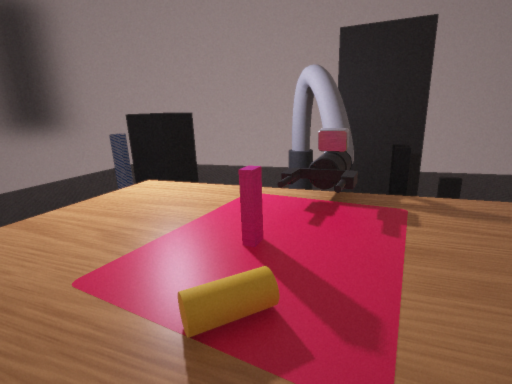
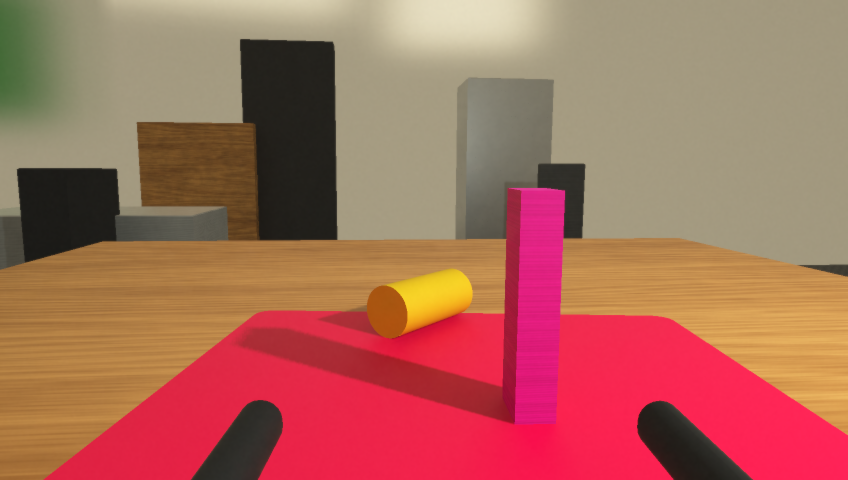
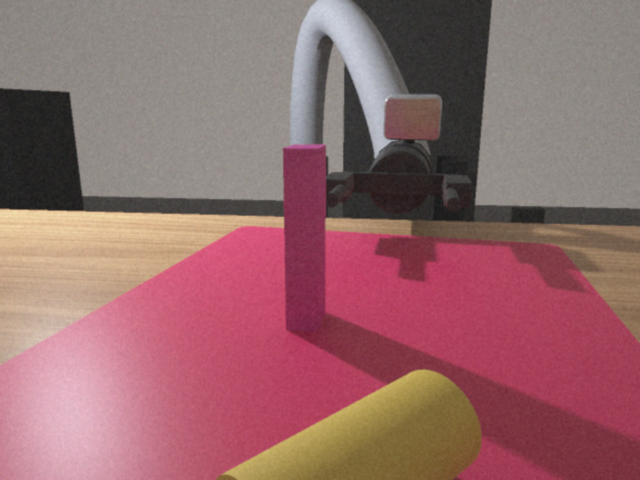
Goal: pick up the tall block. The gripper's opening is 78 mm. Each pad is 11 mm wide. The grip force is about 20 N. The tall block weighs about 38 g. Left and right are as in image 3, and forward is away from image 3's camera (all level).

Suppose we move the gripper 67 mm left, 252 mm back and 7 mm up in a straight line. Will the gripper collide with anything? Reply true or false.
true
